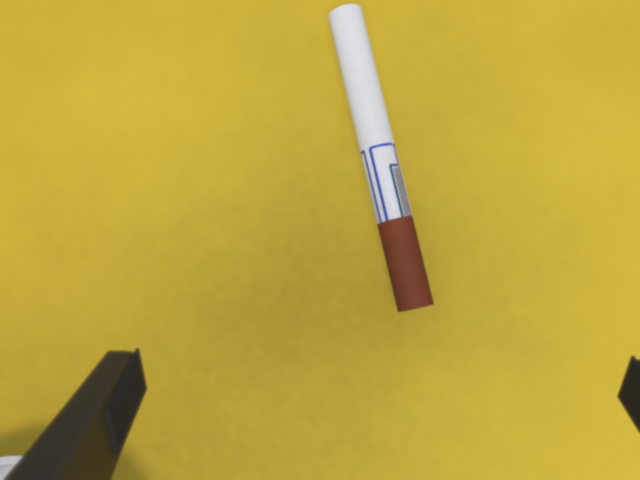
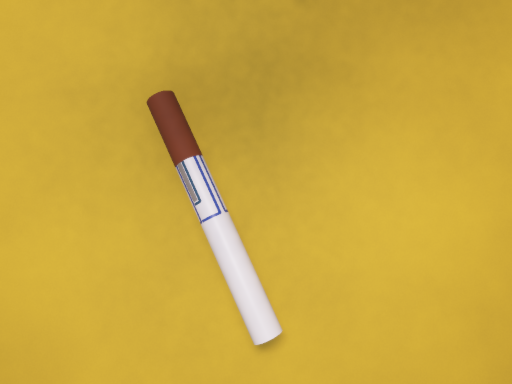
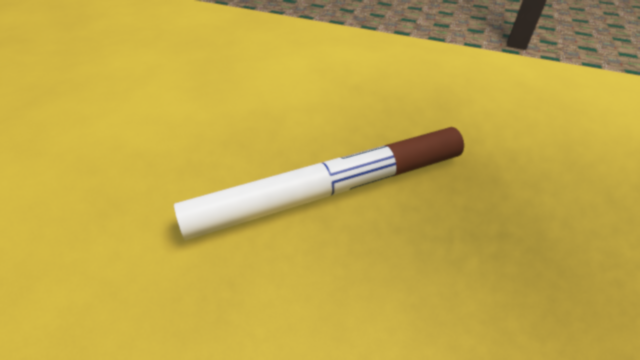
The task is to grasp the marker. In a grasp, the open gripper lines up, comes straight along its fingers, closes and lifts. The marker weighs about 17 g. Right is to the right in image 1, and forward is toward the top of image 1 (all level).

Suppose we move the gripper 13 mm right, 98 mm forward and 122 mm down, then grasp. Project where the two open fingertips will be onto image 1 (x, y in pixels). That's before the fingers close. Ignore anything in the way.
(276, 101) and (493, 103)

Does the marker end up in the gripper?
No.

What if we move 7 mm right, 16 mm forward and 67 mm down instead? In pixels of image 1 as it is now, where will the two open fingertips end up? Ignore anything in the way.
(238, 292) and (533, 296)

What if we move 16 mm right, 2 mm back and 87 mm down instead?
(272, 345) and (540, 349)
